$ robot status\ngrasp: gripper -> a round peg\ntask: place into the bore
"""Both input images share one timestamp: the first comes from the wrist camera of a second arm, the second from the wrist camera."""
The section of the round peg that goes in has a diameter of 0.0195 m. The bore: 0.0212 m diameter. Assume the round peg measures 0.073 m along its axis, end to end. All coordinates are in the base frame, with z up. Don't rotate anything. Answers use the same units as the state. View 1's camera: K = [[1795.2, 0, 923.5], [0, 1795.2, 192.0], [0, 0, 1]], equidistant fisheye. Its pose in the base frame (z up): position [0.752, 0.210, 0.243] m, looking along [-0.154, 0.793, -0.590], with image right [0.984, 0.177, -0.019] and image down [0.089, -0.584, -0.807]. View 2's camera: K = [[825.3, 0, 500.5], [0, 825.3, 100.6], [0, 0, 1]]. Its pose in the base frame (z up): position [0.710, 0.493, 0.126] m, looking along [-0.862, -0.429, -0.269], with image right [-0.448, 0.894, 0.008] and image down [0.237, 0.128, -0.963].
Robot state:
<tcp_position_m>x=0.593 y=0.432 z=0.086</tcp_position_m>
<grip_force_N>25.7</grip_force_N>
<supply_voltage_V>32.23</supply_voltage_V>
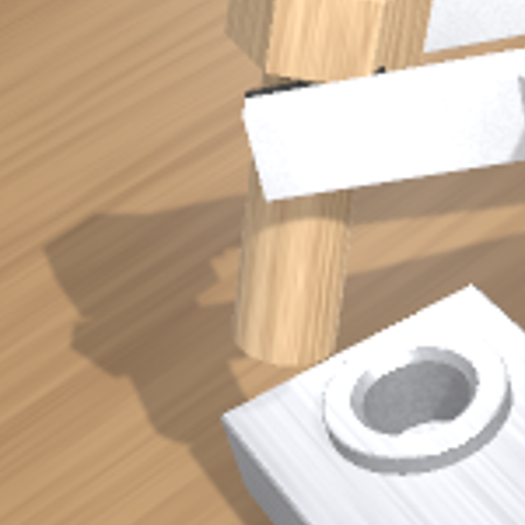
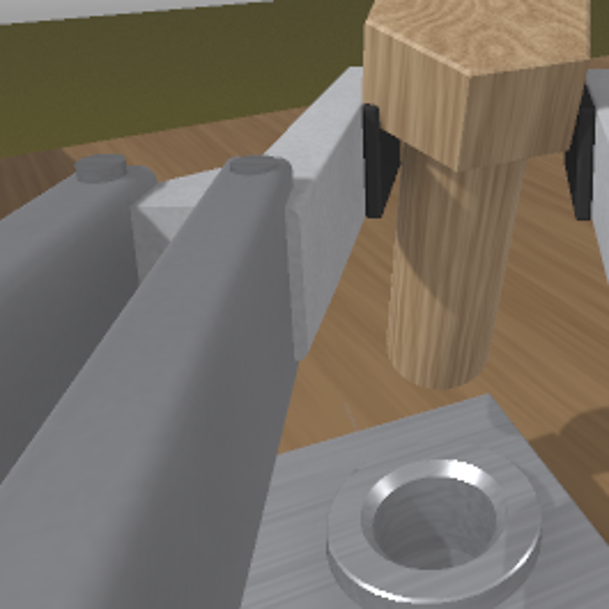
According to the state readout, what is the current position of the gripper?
x=0.593 y=0.432 z=0.086
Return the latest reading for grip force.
25.7 N
